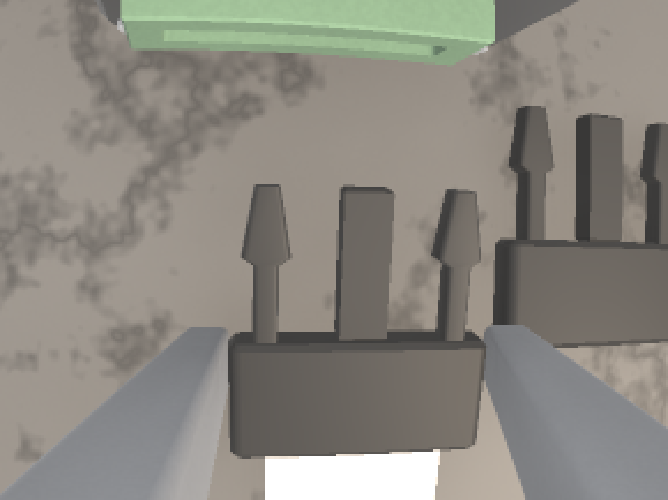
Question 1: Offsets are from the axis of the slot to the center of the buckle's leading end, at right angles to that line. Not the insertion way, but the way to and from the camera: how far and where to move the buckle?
14.4 mm closer to the camera

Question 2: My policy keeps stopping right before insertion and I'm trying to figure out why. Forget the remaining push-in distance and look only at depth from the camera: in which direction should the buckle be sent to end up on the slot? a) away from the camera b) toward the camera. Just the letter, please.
b

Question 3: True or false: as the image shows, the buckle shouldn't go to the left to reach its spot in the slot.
False

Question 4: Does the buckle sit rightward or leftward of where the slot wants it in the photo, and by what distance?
Rightward, 8.8 mm

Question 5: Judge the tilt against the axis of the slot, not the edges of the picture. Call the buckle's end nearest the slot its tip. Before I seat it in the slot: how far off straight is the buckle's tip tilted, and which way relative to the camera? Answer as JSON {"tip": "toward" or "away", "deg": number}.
{"tip": "toward", "deg": 7.8}
